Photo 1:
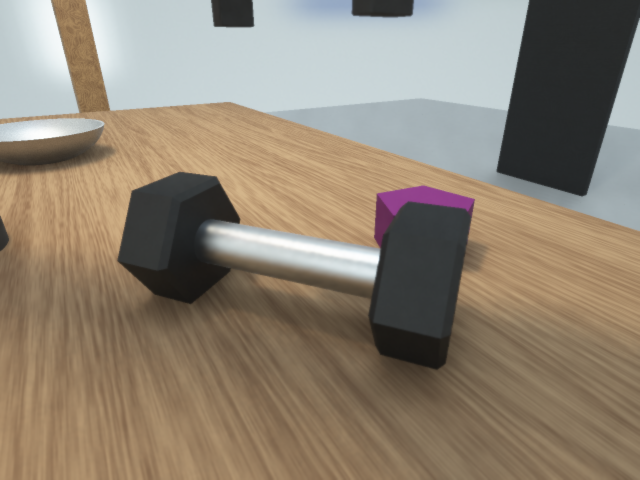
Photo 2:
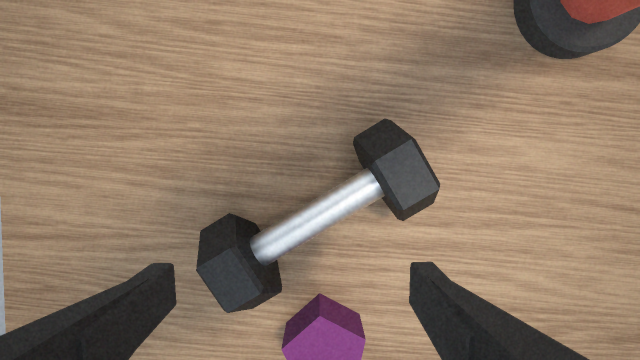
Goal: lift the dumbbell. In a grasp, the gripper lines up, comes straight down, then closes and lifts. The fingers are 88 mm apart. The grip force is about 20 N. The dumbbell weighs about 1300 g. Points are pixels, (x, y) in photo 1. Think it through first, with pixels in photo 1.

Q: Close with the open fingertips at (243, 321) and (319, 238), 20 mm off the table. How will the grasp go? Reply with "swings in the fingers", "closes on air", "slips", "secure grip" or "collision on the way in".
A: Way in: clear.
The fingers overlap it by 23 mm from their tips.
Width at the pads: 23 mm
Once gripped, the pads press on it head-on.
Weight: about 1300 g
Center of mass: (290, 257), 3 mm horizontally from the middle of where it's gripped
The pads can hold that.
Answer: secure grip
